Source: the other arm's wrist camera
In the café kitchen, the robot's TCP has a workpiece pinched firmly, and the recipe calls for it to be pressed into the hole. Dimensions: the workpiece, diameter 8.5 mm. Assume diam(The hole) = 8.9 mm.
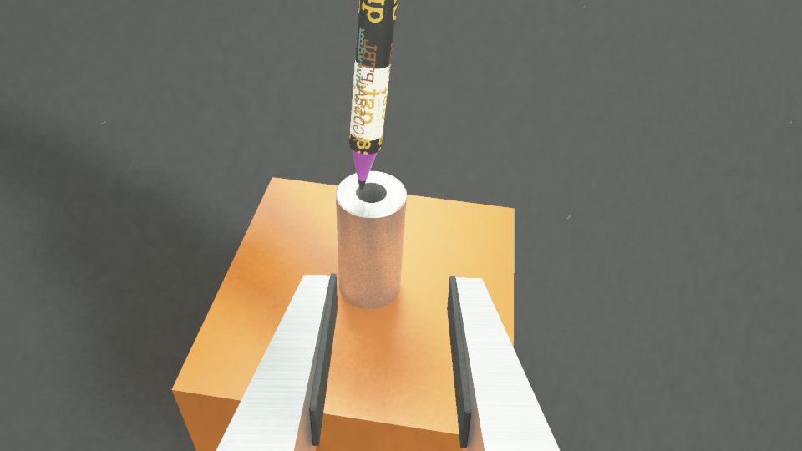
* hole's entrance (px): [371, 192]
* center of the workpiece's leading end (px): [361, 189]
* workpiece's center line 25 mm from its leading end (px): [368, 109]
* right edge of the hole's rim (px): [386, 192]
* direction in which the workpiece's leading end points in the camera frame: [-0.12, 0.77, 0.63]
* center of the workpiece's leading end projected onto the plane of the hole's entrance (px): [361, 198]
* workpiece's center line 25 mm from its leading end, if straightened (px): [361, 113]
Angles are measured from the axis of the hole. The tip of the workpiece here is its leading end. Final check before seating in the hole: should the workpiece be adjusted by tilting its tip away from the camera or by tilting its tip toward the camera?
It should be adjusted by tilting its tip 4° away from the camera.
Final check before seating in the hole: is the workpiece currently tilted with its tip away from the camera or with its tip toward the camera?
It is tilted with its tip 4° toward the camera.
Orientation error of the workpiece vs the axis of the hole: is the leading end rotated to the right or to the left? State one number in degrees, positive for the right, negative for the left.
-4
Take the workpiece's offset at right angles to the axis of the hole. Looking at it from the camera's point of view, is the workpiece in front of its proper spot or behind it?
front
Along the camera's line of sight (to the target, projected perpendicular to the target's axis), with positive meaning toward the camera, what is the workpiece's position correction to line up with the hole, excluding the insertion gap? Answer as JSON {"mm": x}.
{"mm": -2.5}
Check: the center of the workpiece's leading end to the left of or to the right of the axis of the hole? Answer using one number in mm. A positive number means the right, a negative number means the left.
-2.9
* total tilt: 6°
